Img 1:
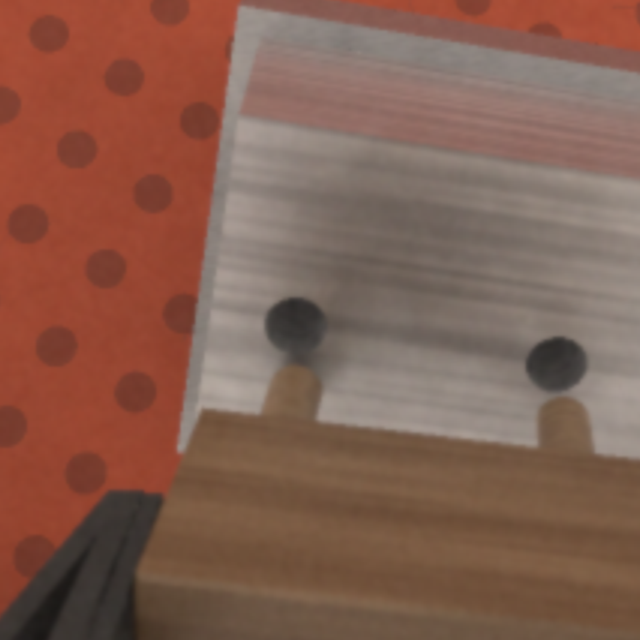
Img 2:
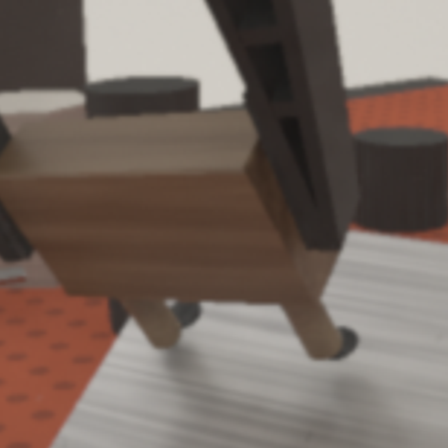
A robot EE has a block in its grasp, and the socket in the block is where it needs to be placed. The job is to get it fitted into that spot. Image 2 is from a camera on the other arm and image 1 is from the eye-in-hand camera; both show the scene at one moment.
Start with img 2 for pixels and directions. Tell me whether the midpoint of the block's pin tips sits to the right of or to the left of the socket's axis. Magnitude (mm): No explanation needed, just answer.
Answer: 2.7 mm left

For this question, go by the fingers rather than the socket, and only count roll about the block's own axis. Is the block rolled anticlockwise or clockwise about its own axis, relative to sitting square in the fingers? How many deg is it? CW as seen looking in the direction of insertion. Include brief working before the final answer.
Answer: Across its leading end, its midline runs from (237, 357) to (250, 329)
Square in the fingers, that would run from (238, 357) to (248, 329)
So it's rolled about 6° clockwise
Final answer: 6° clockwise

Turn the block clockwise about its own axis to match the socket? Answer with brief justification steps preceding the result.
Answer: Across its leading end, its midline runs from (237, 357) to (250, 329)
Matched to the socket, that would run from (235, 357) to (251, 329)
So it's rolled about 4° anticlockwise
Final answer: Yes

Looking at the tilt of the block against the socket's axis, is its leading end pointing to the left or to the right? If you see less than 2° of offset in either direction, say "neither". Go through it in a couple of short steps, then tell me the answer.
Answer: Leading end at (243, 343)
30 mm back along its center line: (153, 194)
If it were straight, that would be at (170, 196)
The difference has a component of 14.6 px to the left
At about 7.93 px/mm, that's 14.6 / 7.93 = 1.8 mm
Its tail end leans asin(1.8 / 30) = 3° that way, so its leading end points to the right
Final answer: Right

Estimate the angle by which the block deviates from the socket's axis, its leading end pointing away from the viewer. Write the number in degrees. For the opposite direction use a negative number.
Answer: -3

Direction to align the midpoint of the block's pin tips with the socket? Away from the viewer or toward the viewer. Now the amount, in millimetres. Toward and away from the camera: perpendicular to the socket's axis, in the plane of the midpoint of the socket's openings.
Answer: 4.0 mm away

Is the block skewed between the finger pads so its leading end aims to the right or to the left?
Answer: Right

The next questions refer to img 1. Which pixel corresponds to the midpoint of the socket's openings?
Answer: (427, 345)

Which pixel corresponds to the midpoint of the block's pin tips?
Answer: (429, 402)

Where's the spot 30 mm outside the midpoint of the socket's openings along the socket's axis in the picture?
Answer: (445, 522)

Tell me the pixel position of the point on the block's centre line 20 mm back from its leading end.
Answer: (420, 517)

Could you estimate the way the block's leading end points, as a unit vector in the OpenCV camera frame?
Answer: [0.06, -0.35, 0.94]

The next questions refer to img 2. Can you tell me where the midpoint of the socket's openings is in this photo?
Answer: (257, 328)

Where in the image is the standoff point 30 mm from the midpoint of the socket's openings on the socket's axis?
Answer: (188, 183)

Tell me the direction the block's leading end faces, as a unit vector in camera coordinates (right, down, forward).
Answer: [0.43, 0.65, 0.62]

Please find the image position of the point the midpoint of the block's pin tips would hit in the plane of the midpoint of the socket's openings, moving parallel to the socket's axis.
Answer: (249, 354)

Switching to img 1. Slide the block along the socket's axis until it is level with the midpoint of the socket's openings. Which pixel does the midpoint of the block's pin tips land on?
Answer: (427, 388)

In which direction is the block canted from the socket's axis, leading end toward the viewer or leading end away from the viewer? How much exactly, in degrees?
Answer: 1° away

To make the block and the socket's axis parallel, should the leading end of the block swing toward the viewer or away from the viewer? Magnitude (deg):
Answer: 1° toward
